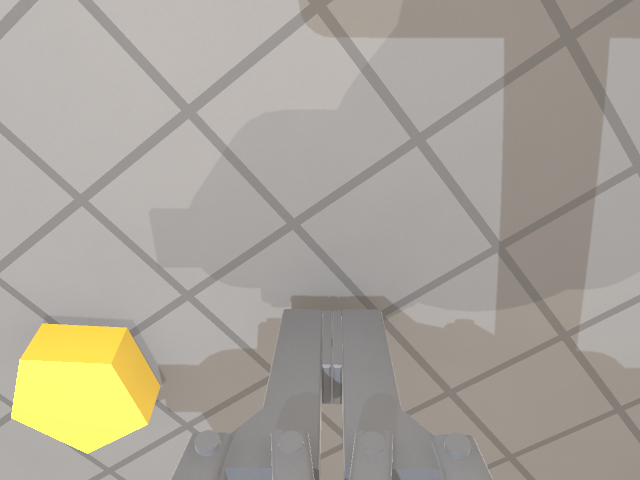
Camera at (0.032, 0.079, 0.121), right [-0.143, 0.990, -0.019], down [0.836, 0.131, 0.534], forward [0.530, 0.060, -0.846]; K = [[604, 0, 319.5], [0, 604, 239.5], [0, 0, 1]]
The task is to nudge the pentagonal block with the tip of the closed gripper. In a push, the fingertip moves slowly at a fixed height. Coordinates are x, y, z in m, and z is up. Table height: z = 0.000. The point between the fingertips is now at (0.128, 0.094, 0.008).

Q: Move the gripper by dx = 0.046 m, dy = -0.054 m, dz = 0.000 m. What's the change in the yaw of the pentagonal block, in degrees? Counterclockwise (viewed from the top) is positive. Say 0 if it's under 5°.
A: -55

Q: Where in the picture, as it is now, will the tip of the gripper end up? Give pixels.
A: (117, 429)

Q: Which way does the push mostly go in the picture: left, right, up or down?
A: left

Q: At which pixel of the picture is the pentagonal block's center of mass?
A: (85, 386)

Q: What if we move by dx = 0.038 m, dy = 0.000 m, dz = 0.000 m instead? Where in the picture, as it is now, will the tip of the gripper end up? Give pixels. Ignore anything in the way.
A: (311, 432)
